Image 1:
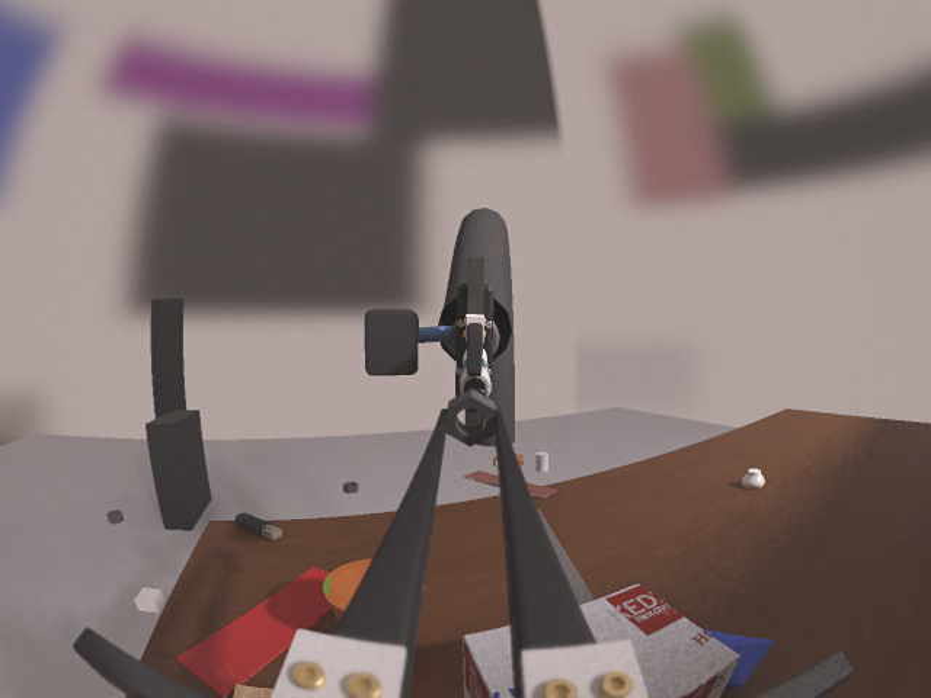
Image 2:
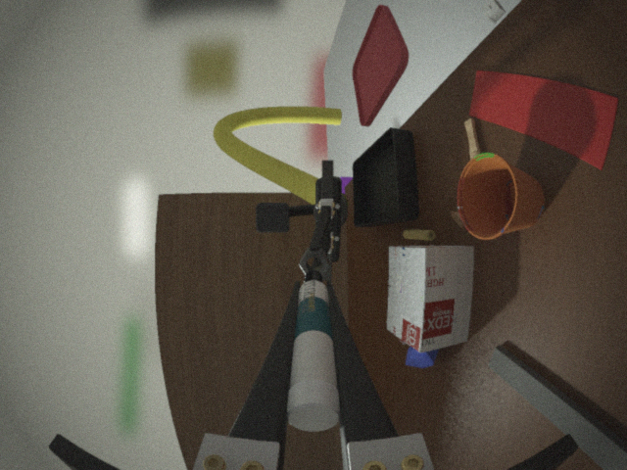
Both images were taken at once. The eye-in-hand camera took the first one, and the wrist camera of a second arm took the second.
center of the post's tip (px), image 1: [475, 400]
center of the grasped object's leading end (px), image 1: [471, 413]
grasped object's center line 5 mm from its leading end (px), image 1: [471, 418]
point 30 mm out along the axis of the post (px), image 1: [475, 428]
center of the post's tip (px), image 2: [313, 277]
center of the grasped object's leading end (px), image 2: [314, 265]
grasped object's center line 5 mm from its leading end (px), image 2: [314, 262]
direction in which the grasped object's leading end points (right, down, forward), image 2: [-0.05, 0.28, -0.96]
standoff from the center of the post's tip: 14 mm
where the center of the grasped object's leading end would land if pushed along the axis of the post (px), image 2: [314, 275]
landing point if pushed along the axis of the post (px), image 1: [471, 401]

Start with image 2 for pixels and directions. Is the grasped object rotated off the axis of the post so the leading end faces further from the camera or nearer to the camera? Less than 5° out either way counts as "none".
none

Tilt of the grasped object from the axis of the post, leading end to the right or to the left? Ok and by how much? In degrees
3° left

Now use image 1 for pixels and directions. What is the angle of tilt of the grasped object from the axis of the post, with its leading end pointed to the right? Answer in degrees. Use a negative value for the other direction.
0
